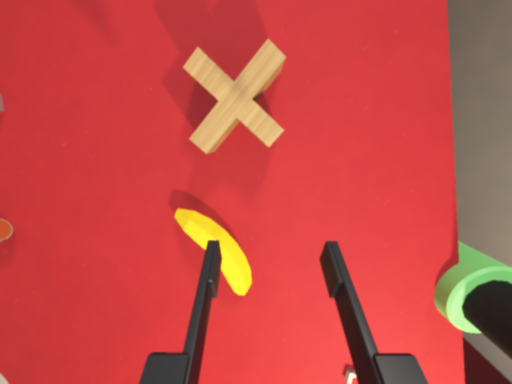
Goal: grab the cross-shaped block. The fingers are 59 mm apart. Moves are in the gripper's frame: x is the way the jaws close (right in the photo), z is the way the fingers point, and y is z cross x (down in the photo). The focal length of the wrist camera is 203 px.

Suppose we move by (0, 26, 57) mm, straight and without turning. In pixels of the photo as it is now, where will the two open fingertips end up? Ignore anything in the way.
(232, 212) and (299, 212)

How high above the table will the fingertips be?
39 mm

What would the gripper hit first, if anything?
Nothing
